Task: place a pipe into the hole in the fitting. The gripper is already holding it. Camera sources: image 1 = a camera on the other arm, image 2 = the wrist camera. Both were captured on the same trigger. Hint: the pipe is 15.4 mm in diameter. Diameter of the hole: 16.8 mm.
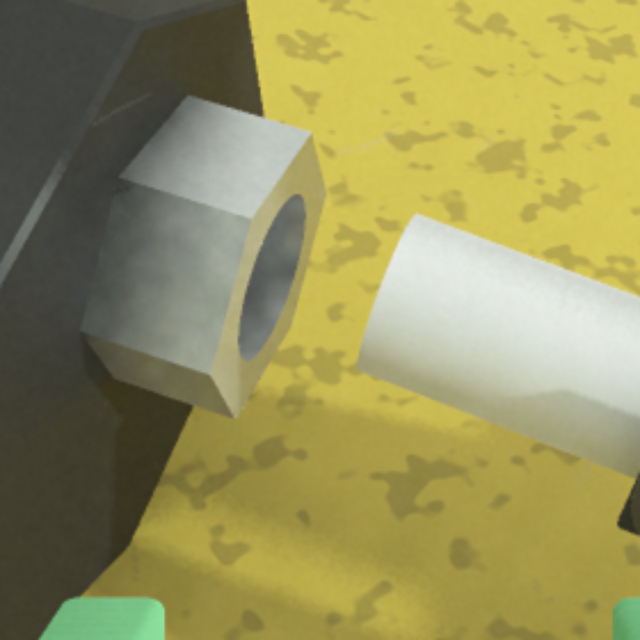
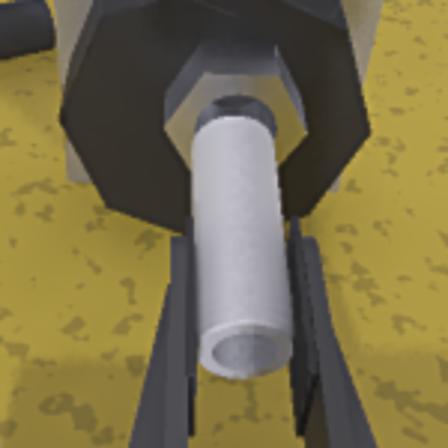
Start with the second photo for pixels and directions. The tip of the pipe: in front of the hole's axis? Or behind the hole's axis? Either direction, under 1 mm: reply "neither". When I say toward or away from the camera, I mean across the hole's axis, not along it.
in front
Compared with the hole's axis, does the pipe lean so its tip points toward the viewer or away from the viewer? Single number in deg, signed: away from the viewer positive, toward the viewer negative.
-5
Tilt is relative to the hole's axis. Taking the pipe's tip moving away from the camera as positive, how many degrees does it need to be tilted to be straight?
5°
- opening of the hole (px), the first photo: x=273, y=277
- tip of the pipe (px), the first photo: x=388, y=292
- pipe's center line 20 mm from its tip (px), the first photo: x=592, y=370
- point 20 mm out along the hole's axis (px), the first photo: x=470, y=340
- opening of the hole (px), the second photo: x=235, y=130
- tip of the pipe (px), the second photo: x=232, y=148
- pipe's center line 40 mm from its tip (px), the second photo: x=243, y=317
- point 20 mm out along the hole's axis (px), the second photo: x=239, y=193
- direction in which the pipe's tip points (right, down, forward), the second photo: [0.00, -0.78, 0.62]
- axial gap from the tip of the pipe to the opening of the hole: 12 mm
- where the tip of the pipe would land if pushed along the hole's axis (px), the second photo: x=230, y=113
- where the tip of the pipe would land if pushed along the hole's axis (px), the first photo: x=270, y=254
